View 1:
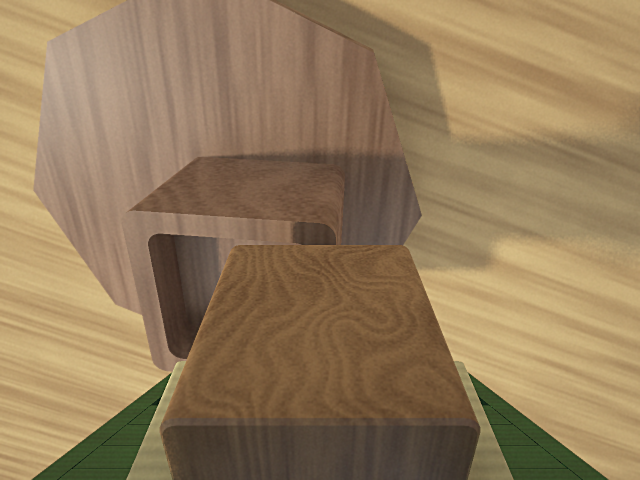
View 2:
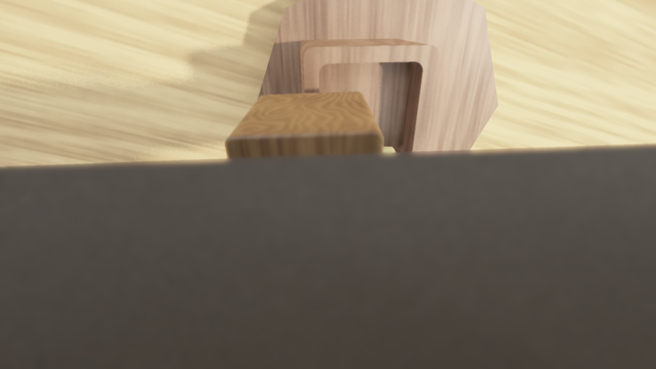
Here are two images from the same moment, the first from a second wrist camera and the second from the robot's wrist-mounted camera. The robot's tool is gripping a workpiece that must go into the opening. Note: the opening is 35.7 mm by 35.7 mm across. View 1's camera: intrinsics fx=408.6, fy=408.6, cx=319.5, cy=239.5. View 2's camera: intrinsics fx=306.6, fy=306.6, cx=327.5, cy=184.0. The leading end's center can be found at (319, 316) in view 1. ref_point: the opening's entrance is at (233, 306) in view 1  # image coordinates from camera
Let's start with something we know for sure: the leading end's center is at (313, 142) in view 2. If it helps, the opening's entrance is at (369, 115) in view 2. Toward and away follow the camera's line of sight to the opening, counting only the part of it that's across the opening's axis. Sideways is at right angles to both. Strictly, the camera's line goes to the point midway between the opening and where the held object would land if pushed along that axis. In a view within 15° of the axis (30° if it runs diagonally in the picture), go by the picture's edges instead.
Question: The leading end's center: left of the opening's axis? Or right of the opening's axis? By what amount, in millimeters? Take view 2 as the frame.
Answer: Left, 21.4 mm
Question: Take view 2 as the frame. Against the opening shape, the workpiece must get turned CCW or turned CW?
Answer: CW
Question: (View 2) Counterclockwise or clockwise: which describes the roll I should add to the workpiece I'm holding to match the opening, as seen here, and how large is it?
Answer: Clockwise, 2°.
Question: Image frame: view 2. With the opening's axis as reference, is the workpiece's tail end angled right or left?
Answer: Left
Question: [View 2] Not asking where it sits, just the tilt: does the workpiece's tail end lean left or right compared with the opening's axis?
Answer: Left
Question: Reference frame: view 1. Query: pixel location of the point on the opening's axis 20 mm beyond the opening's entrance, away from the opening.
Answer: (202, 371)
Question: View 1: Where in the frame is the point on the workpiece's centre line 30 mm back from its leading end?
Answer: (319, 454)
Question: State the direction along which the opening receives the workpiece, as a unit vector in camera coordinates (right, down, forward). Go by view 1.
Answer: [0.10, -0.46, 0.88]
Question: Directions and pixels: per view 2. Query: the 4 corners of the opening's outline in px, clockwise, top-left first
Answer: (318, 63), (424, 61), (411, 158), (320, 163)
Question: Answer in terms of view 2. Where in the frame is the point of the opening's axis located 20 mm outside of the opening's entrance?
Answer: (384, 133)
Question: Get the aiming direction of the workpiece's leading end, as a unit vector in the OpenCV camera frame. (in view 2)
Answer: [-0.01, -0.48, 0.88]
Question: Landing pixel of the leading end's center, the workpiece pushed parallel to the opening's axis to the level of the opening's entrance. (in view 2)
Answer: (312, 134)
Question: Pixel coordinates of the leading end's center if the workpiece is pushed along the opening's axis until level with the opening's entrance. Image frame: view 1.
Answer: (323, 292)
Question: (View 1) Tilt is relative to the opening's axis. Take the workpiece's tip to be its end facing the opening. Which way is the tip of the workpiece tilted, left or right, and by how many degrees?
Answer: Left, 5 degrees
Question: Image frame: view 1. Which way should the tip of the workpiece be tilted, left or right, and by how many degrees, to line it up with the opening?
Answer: Right, 5 degrees
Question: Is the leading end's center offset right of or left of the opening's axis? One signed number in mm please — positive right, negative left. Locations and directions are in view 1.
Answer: 18.3
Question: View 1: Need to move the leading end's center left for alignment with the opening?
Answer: Yes
